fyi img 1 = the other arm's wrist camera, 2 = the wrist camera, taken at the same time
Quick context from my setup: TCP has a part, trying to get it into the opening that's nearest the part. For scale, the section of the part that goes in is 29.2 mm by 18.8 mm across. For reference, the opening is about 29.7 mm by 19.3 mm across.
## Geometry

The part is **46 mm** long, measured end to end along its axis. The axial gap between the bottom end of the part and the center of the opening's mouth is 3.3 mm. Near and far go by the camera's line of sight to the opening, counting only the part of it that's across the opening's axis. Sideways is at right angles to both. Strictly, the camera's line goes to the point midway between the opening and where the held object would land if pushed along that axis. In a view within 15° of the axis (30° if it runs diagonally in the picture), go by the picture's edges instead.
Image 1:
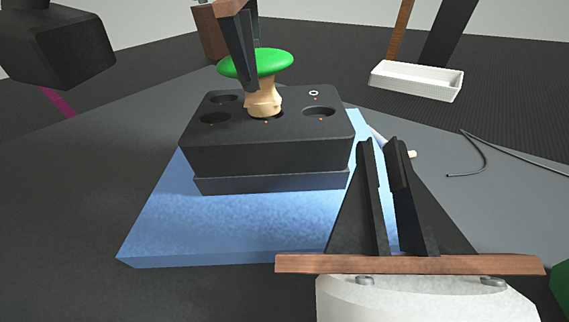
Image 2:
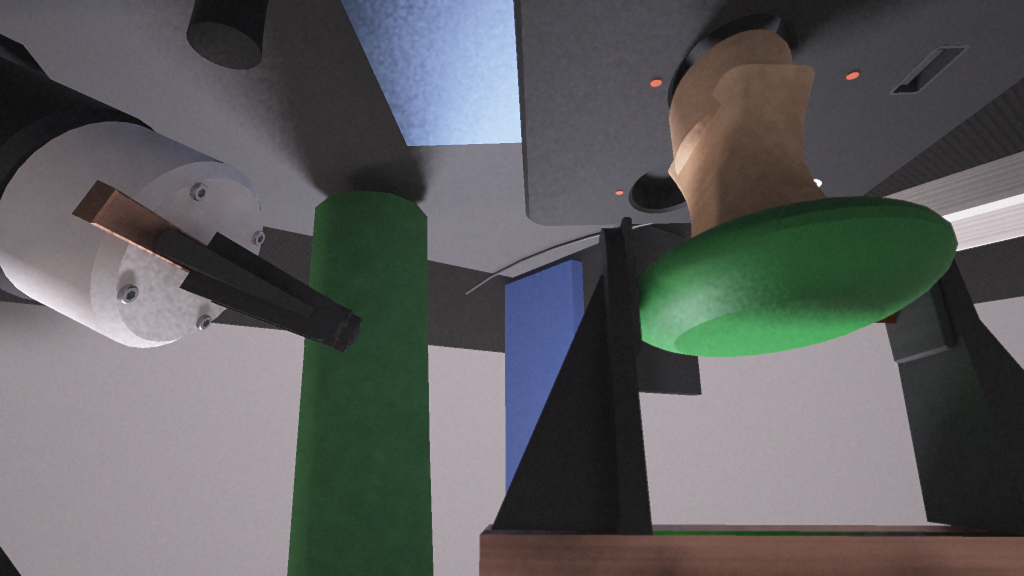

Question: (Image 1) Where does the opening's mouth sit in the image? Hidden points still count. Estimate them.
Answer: [266, 113]
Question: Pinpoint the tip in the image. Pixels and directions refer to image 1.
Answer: [264, 111]
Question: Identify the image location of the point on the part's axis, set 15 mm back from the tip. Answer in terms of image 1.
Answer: [261, 95]
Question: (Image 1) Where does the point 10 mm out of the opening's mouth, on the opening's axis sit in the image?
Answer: [265, 103]
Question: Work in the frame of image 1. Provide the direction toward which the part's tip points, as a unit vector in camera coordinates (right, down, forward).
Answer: [0.11, 0.70, 0.71]
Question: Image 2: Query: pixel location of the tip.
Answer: [724, 89]
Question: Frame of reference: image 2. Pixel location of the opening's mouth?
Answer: [727, 78]
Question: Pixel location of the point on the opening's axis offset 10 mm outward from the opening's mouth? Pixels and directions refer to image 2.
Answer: [734, 125]
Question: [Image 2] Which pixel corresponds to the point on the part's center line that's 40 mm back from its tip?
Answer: [758, 294]
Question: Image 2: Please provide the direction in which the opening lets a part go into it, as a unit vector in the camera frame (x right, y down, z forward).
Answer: [-0.01, -0.96, 0.27]
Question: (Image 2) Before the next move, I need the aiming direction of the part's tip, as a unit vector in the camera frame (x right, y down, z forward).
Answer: [0.00, -0.94, 0.33]
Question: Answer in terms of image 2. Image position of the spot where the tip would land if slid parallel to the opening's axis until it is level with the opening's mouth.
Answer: [722, 74]
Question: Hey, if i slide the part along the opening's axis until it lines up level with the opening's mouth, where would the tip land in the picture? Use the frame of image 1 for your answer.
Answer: [265, 114]
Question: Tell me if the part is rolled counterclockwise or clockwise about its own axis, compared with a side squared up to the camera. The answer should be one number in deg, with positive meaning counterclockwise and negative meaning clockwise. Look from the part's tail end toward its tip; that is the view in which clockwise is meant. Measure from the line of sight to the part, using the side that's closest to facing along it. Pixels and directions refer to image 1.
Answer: -14
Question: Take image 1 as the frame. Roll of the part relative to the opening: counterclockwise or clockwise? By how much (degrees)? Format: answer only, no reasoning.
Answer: Clockwise, 4°
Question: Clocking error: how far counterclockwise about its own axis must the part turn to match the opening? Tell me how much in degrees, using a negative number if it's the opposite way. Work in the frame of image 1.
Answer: 4
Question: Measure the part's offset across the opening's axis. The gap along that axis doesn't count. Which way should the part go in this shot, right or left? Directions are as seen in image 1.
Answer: It should go right.
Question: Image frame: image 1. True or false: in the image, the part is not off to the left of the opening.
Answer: False
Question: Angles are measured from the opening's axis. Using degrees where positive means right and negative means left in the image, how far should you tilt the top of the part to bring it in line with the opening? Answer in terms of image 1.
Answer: 3°
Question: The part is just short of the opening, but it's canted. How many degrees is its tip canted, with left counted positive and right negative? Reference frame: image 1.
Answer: -3°
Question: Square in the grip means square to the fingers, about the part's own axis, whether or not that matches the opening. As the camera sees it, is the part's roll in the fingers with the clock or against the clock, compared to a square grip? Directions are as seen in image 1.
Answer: with the clock
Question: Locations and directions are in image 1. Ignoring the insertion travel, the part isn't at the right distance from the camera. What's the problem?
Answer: It's too close to the camera.
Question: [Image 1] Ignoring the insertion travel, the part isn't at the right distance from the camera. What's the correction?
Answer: Move it farther from the camera.
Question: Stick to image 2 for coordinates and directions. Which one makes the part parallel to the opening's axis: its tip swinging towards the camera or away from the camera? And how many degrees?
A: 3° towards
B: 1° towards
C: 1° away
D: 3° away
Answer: A
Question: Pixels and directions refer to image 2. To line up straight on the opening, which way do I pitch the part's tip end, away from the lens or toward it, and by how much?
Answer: Toward the lens, 3°
